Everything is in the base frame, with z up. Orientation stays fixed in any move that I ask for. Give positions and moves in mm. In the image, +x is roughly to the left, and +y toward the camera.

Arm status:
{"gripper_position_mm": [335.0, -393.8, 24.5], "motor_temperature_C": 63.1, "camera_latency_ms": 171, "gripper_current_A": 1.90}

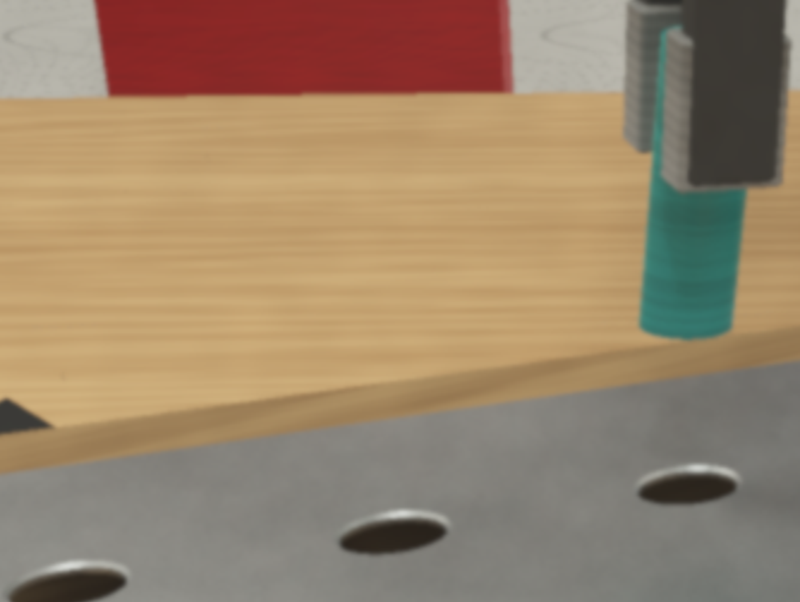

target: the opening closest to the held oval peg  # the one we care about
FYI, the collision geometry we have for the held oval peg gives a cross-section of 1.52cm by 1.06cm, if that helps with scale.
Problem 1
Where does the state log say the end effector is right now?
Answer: [335.0, -393.8, 24.5]
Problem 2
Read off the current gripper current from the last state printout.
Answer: 1.90 A
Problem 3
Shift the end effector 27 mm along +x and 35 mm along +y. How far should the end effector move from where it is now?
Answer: [27.0, 35.0, 0.0]
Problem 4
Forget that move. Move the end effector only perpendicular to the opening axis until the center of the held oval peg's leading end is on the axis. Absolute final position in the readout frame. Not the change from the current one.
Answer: [335.0, -393.7, 24.5]
